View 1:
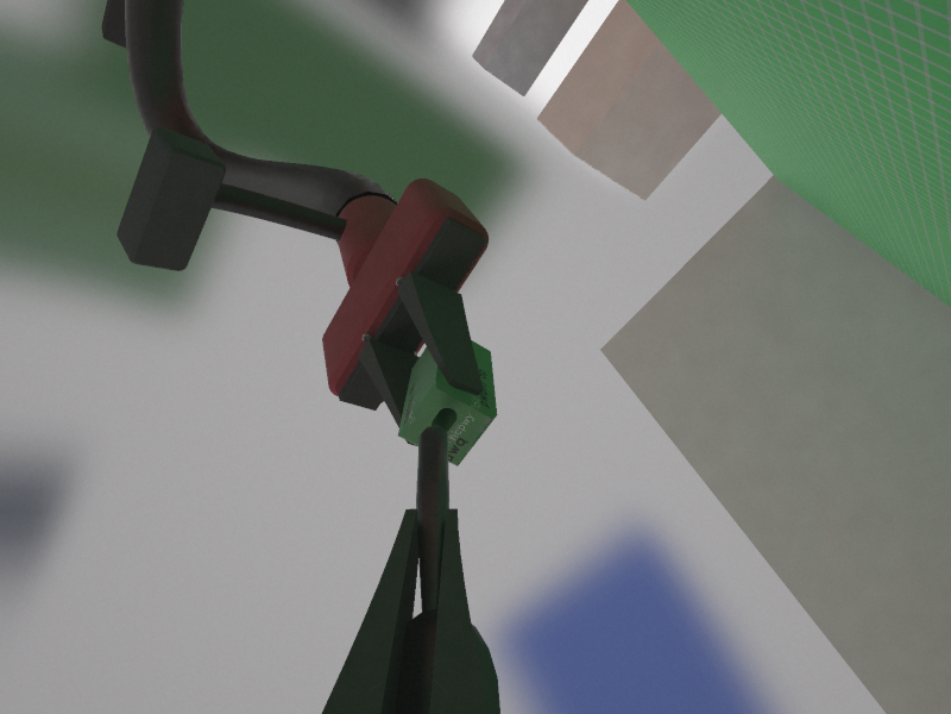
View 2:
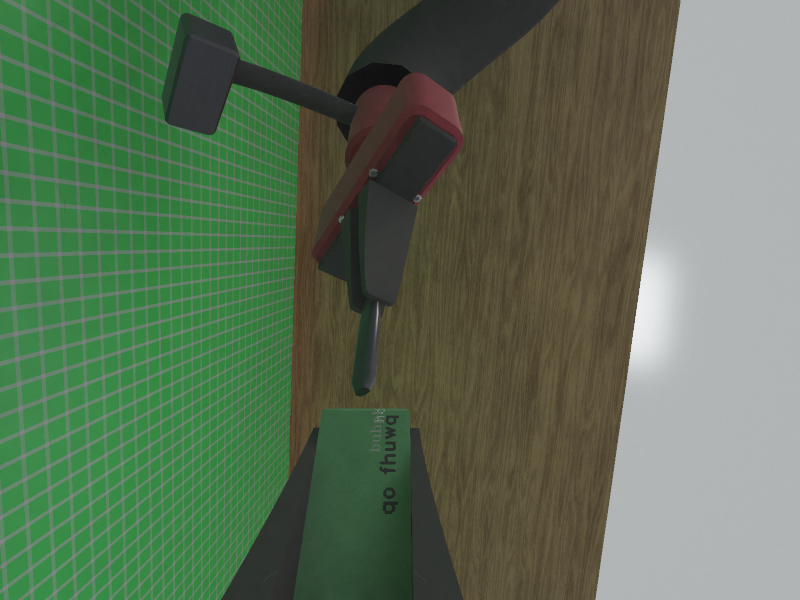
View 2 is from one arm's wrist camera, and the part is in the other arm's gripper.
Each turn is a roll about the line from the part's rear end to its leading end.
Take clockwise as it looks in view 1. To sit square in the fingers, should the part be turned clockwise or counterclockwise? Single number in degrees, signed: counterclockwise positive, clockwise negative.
-13
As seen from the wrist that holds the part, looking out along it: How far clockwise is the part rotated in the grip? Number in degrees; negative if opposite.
-13
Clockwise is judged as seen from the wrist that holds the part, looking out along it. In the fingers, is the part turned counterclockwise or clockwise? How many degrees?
counterclockwise, 13°
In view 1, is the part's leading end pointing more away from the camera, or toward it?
away
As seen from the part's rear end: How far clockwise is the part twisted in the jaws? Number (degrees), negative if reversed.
-13
